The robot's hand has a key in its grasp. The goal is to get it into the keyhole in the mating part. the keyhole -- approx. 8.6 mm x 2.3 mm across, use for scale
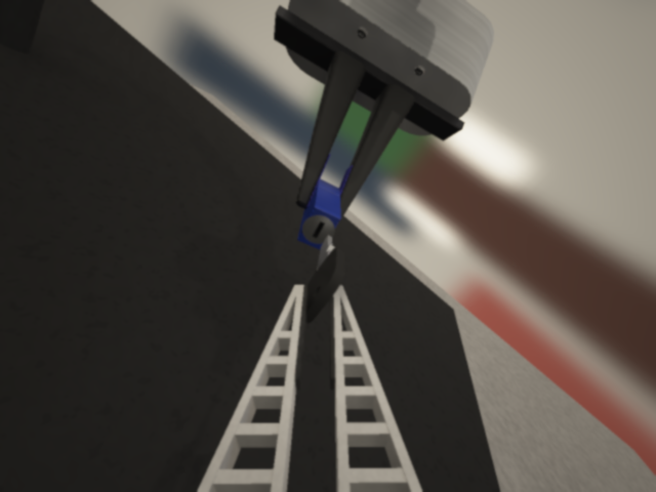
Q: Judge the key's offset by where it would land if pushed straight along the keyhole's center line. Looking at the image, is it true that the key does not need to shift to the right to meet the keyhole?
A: Yes
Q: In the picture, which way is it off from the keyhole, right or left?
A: right
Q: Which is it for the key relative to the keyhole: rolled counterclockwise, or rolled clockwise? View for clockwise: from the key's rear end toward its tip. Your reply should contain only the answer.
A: Clockwise
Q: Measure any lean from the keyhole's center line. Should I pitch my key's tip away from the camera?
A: No.
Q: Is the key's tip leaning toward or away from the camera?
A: It's leaning away from the camera.
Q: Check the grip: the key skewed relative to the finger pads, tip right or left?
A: Right
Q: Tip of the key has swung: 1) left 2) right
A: 2
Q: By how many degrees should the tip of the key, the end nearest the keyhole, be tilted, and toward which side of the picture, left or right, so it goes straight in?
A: 2.5° to the left
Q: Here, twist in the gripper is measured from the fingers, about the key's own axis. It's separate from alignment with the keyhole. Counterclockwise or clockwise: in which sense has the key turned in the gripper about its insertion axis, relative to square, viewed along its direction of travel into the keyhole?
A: Clockwise
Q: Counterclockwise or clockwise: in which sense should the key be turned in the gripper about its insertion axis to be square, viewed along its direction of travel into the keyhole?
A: Counterclockwise
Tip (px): (328, 238)
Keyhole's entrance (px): (318, 230)
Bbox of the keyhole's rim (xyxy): [311, 221, 325, 238]
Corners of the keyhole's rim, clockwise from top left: (320, 221), (325, 223), (316, 238), (311, 236)
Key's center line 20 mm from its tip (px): (325, 260)
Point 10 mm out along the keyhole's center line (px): (317, 241)
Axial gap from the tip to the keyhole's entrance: 6 mm
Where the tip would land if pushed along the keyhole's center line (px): (328, 231)
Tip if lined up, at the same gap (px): (317, 237)
